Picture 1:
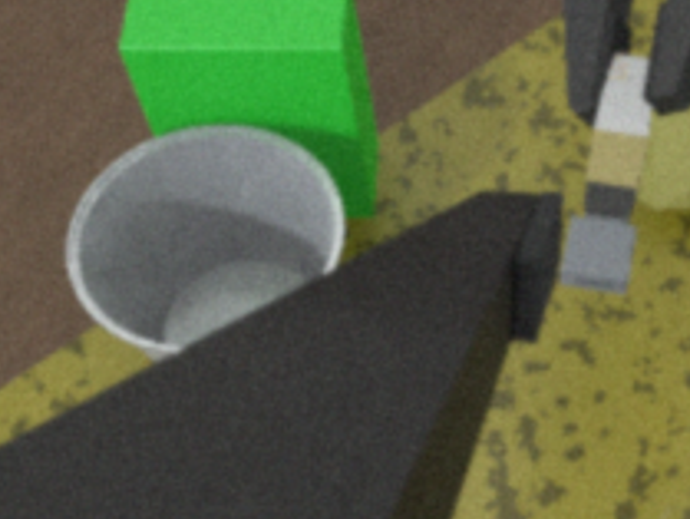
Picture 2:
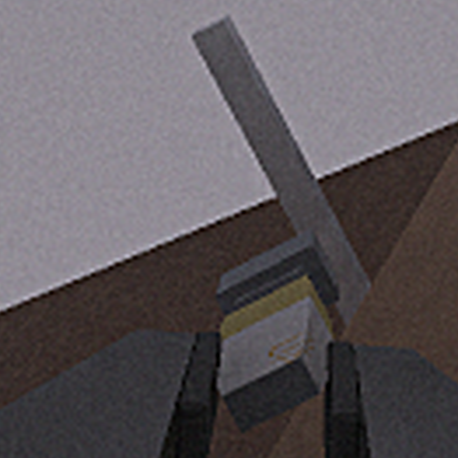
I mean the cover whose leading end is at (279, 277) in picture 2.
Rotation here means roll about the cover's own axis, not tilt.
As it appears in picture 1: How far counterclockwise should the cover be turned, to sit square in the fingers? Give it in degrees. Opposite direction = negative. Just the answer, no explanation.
32
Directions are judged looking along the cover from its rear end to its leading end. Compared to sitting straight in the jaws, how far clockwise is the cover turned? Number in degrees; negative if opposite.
-32
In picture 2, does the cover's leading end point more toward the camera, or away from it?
Away
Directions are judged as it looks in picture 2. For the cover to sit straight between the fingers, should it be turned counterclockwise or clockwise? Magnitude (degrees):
32 degrees clockwise
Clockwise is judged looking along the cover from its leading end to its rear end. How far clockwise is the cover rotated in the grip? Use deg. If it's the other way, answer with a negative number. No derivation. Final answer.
32
